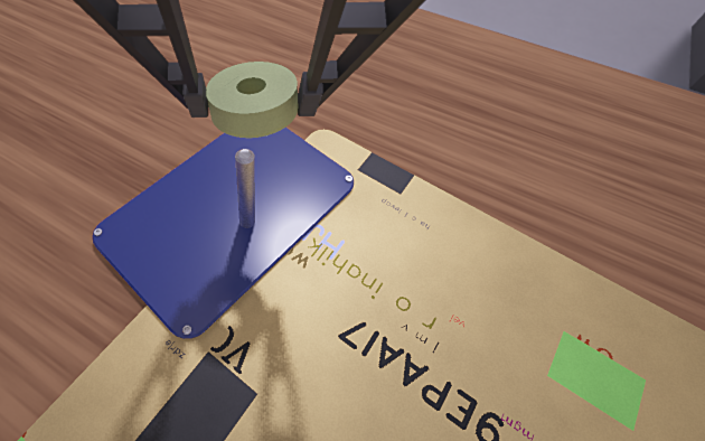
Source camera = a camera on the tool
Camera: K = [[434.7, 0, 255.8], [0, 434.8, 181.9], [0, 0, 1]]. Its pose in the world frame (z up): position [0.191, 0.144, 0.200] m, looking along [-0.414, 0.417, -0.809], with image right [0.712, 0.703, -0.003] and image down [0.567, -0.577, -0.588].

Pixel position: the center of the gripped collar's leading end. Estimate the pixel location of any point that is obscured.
[254, 110]
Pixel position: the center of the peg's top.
[244, 154]
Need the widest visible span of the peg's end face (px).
12
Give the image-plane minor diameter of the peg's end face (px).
9
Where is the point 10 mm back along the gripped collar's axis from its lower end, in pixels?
[251, 87]
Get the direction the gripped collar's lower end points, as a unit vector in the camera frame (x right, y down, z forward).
[0.10, 0.70, 0.71]
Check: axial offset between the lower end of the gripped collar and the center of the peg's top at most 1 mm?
No
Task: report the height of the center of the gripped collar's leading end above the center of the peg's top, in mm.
26.6
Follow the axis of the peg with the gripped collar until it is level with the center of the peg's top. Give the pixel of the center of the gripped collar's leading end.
[254, 156]
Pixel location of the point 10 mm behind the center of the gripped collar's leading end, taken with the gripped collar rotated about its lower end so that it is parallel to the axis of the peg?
[254, 89]
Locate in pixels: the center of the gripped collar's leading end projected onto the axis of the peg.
[243, 107]
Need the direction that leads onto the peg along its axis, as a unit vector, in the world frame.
[0.00, 0.00, -1.00]
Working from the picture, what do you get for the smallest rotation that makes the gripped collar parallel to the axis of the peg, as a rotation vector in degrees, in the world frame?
[2, 10, 0]
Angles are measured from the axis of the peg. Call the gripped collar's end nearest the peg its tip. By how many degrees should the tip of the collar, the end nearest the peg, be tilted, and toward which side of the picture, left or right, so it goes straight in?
5° to the left
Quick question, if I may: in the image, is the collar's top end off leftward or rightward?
It is off 5° leftward.
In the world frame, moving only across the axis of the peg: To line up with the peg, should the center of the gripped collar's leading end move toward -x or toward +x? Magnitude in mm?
3.9 mm -x
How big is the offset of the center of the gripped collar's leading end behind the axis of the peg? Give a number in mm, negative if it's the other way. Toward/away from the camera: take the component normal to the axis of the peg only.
-1.5
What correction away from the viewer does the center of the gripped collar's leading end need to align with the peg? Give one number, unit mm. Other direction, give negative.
1.5
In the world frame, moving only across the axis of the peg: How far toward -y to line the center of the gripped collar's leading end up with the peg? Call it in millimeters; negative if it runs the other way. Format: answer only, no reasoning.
1.9
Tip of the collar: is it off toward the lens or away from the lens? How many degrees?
Toward the lens, 9°
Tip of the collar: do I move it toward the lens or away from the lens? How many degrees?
Away from the lens, 9°
